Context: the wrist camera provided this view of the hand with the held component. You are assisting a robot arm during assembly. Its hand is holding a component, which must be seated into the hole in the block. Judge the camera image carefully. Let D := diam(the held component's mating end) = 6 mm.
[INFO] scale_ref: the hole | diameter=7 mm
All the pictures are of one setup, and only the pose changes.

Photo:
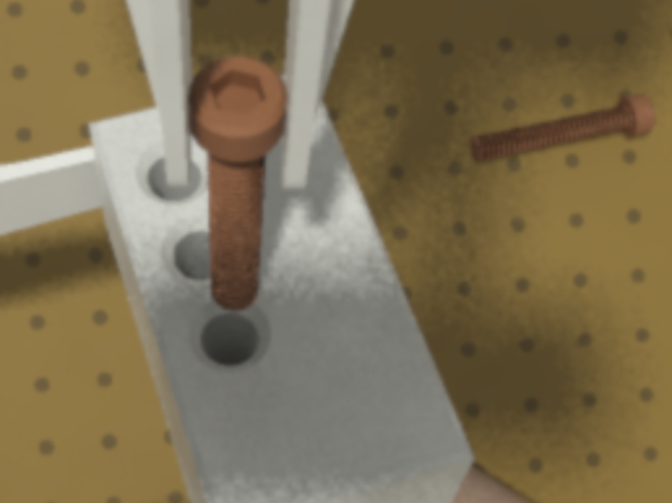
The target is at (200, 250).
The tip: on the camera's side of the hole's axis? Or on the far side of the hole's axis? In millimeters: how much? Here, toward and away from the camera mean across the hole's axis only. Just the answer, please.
5.8 mm to the camera's side

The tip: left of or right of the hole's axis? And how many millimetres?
4.1 mm right
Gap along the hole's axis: 0.2 mm

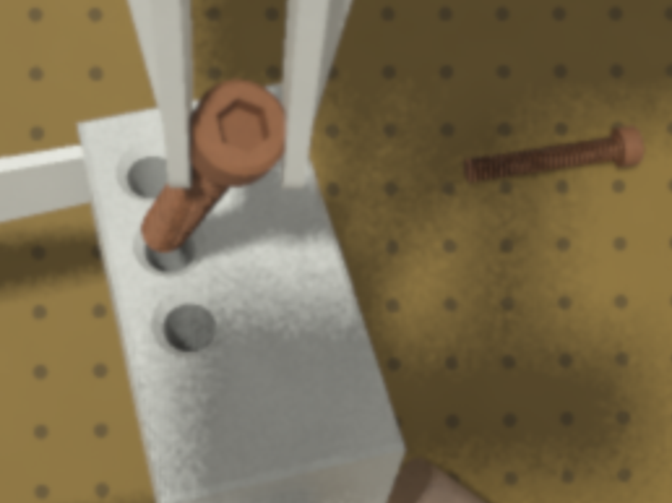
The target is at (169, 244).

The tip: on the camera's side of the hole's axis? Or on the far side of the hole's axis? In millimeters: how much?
5.1 mm to the camera's side

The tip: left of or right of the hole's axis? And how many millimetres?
0.6 mm left
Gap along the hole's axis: 12.5 mm

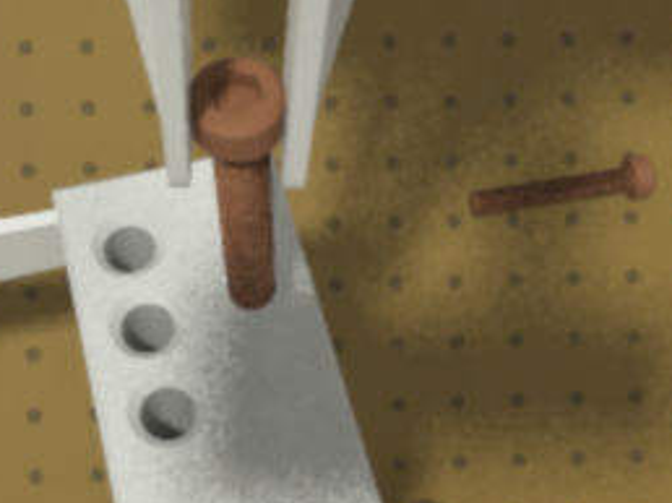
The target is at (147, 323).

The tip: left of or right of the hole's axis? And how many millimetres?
13.3 mm right
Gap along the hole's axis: 8.4 mm

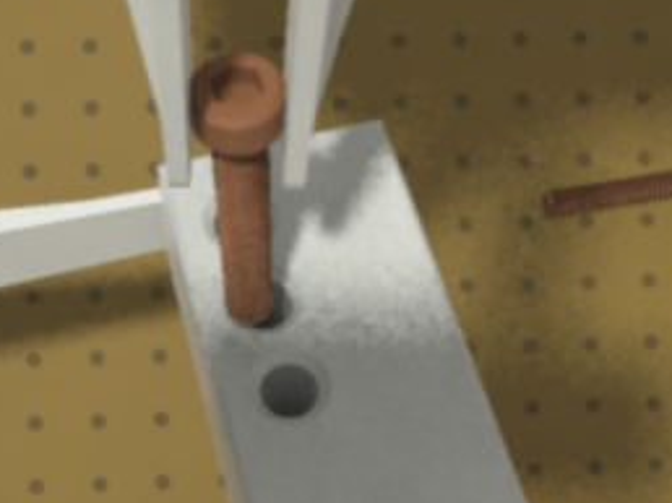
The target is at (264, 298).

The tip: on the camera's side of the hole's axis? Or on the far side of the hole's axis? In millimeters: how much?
1.6 mm to the camera's side

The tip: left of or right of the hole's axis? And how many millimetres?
1.8 mm left
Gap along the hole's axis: 1.6 mm

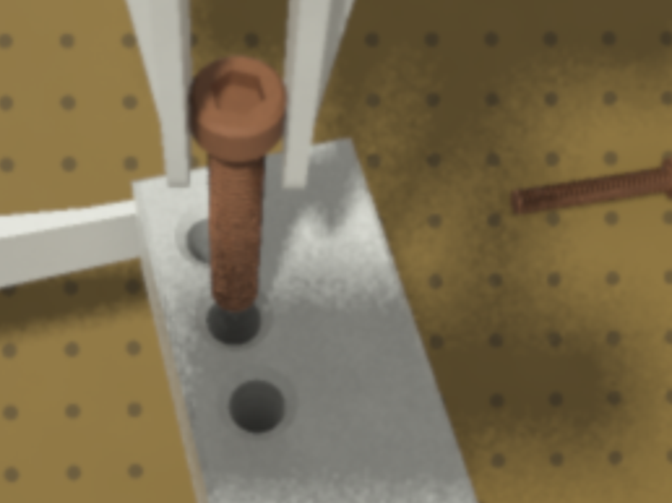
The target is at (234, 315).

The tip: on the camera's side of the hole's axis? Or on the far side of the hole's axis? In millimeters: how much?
0.0 mm

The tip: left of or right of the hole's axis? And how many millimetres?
0.0 mm
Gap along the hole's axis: 6.9 mm

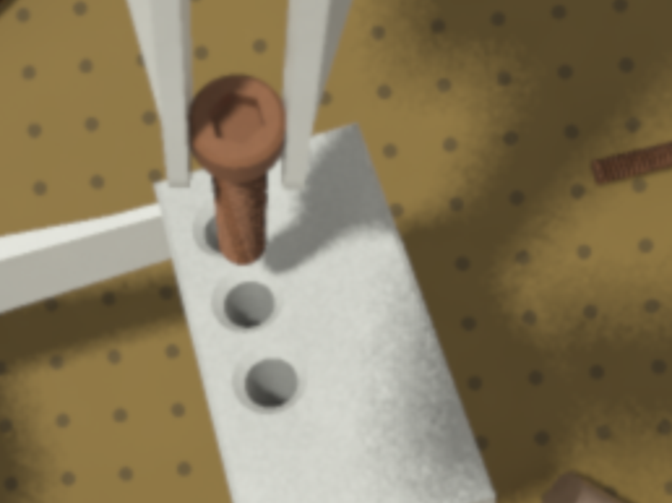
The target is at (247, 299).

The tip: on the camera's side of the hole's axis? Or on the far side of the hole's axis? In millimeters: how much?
0.6 mm to the camera's side

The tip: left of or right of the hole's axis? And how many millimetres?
1.8 mm right
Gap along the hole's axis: 15.2 mm

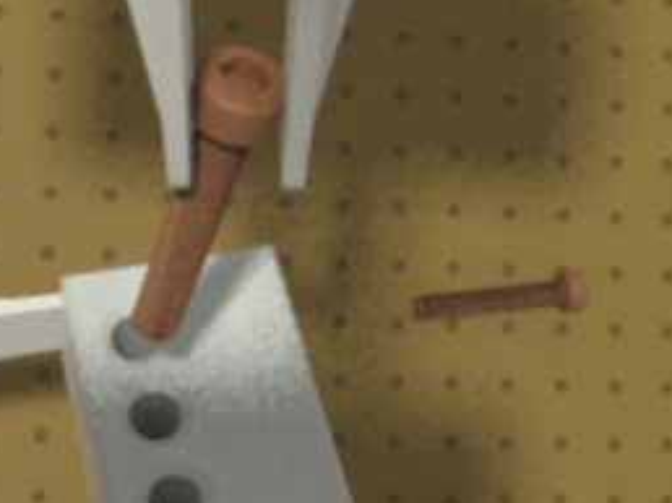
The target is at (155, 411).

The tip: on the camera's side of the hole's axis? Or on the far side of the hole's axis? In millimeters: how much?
1.9 mm to the far side

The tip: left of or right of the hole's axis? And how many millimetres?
1.4 mm left
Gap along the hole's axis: 19.6 mm

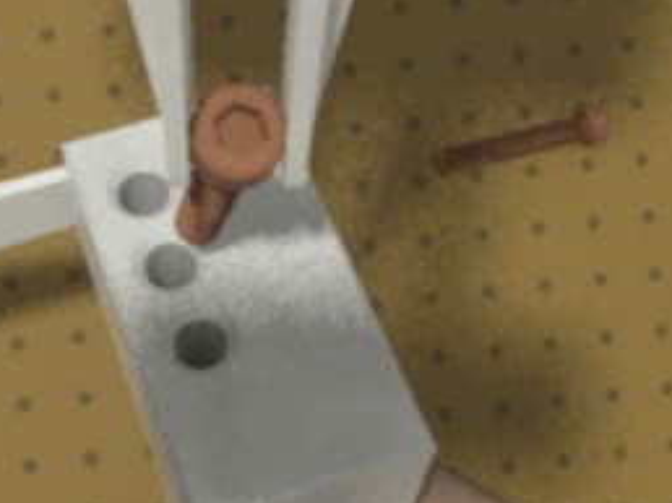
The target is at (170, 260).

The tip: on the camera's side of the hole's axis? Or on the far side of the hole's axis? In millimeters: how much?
0.1 mm to the far side

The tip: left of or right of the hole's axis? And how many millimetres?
3.6 mm right
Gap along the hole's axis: 8.7 mm
